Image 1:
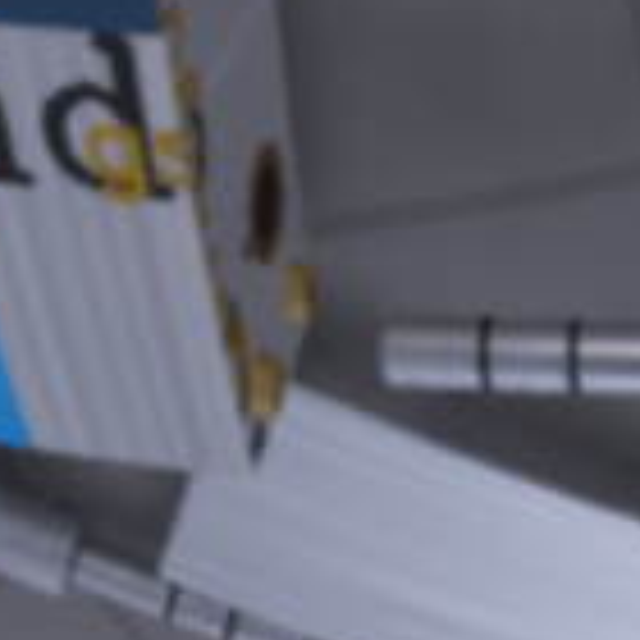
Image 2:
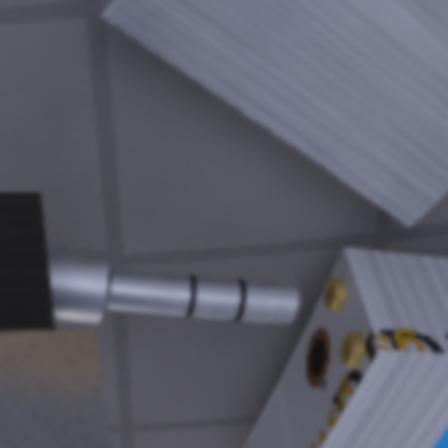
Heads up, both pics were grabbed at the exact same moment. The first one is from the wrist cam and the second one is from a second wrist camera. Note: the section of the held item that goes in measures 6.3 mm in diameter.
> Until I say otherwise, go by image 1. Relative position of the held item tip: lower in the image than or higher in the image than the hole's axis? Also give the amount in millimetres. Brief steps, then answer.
Tip at [382, 348], hole at [266, 203]
Gap along the axis ≈ 9.1 mm
Pushed straight in, it lands at [282, 339]
Its miss has a component of 134.5 px down in the image
Scale that way ≈ 11.84 px/mm
Offset = 134.5 / 11.84 = 11.4 mm
Answer: Lower, 11.4 mm
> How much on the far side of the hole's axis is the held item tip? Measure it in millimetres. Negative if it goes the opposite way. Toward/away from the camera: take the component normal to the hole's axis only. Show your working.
Image 1: tip at [382, 348], hole at [266, 203]
Image 2: tip at [296, 303], hole at [317, 357]
Let g be the gap along the axis, d the offset away from image 1's camera, and s the offset downward in image 1
s ≈ 11.4 mm
In image 1 it looks 10.5 mm out along the axis: 0.95 g + 0.3 d - 0.01 s = 10.5
In image 2 it looks -7.9 mm across the axis (down is positive): -0.99 d - 0.11 s = -7.9
Solving: g = 9.1 mm, d = 6.7 mm
Answer: +6.7
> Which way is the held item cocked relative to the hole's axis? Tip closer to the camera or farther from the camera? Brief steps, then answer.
If it were straight, the held item would be seen about 78° from end-on
It's seen about 76° from end-on
Its rear end leans 78 - 76 = 2° closer to the camera, so its tip points farther from the camera
Answer: Farther
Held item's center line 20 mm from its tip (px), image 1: [611, 357]
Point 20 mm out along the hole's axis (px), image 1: [500, 220]
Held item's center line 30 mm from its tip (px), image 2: [102, 287]
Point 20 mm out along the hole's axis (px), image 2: [203, 346]
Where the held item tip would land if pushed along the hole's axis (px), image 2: [349, 309]
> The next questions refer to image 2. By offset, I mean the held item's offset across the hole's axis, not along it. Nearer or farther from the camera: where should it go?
farther
